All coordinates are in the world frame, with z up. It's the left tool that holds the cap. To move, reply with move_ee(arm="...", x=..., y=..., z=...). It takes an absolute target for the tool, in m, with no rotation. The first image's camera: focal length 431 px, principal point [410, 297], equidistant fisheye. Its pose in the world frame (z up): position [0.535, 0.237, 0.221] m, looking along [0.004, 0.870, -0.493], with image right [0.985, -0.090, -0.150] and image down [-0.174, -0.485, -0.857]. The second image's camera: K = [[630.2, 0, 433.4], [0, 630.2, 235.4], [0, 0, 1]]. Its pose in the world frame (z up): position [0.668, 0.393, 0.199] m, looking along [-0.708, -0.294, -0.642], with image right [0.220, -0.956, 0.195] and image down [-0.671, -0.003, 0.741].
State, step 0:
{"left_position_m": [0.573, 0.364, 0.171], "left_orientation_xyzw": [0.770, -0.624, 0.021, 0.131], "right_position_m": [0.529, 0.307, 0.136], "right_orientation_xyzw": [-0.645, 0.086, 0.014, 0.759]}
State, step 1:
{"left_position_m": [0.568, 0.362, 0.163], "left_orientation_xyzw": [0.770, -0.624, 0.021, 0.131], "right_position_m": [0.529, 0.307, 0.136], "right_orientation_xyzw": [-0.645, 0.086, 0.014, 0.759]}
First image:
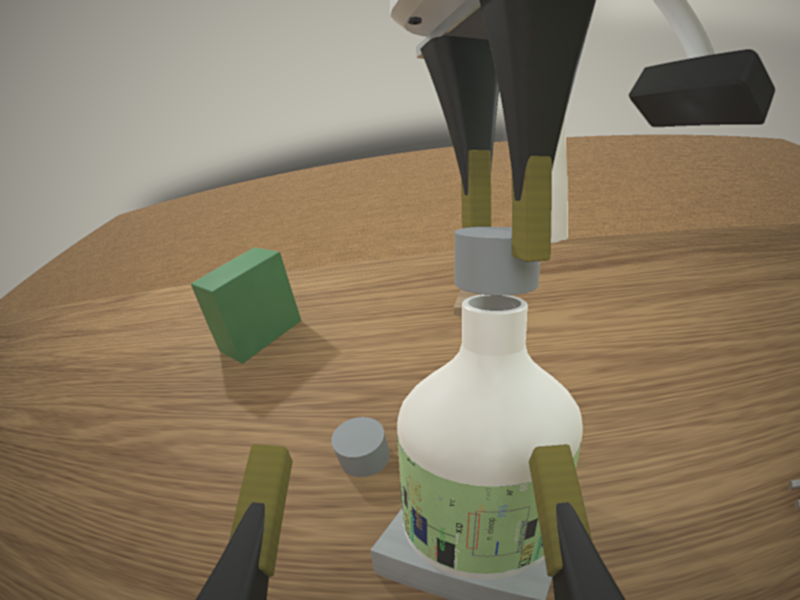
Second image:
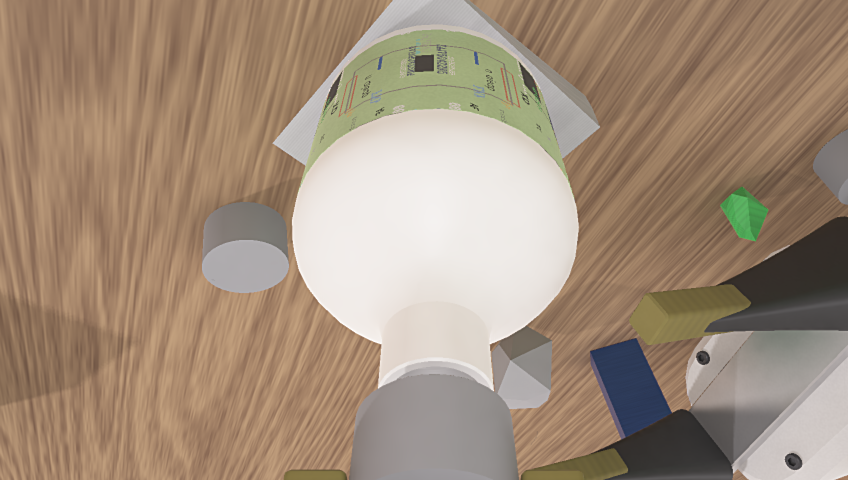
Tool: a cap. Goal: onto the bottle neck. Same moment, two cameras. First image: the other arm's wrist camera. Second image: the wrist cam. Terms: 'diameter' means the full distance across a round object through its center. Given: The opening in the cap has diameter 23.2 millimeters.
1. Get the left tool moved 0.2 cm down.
move_ee(arm="left", x=0.568, y=0.362, z=0.161)
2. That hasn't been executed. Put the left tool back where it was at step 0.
move_ee(arm="left", x=0.573, y=0.364, z=0.171)
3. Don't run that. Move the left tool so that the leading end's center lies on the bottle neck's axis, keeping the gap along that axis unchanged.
move_ee(arm="left", x=0.567, y=0.361, z=0.163)
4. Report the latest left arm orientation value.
[0.770, -0.624, 0.021, 0.131]
